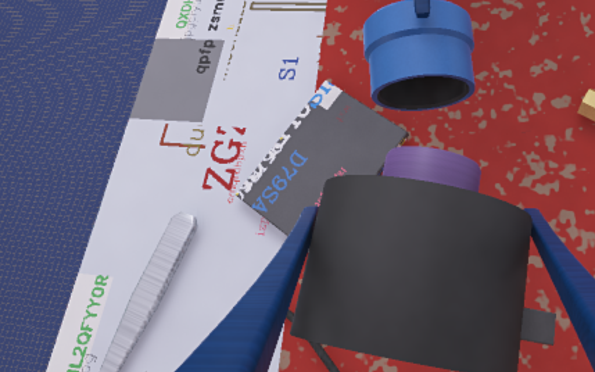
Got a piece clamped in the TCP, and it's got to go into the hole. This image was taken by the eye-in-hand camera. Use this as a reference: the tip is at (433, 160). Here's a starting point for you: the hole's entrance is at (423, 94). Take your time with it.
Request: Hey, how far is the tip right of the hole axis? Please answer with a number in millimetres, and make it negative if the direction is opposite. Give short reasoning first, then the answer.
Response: Tip at (433, 160), hole at (423, 94)
Gap along the axis ≈ 27.2 mm
Pushed straight in, it lands at (425, 73)
Its miss has a component of 3.9 px right
Scale that way ≈ 3.16 px/mm
Offset = 3.9 / 3.16 = 1.2 mm
=> 1.2
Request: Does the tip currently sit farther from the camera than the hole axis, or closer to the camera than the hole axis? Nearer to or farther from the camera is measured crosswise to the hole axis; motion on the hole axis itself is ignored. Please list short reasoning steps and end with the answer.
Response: Tip at (433, 160), hole at (423, 94)
Gap along the axis ≈ 27.2 mm
Pushed straight in, it lands at (425, 73)
Its miss has a component of 20.7 px closer to the camera
Scale that way ≈ 1.13 px/mm
Offset = 20.7 / 1.13 = 18.3 mm
=> closer
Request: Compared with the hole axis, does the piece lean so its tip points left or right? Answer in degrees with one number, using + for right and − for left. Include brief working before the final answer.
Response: Tip at (433, 160)
50 mm back along its center line: (402, 350)
If it were straight, that would be at (452, 352)
The difference has a component of 49.6 px left
At about 3.92 px/mm, that's 49.6 / 3.92 = 12.7 mm
Its tail end leans asin(12.7 / 50) = 15° that way, so its tip points right
=> 15
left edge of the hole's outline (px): (380, 98)
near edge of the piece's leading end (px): (433, 148)
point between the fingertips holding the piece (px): (421, 213)
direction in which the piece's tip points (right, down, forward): [0.17, -0.91, 0.38]
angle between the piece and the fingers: 59 degrees
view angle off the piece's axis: 75 degrees
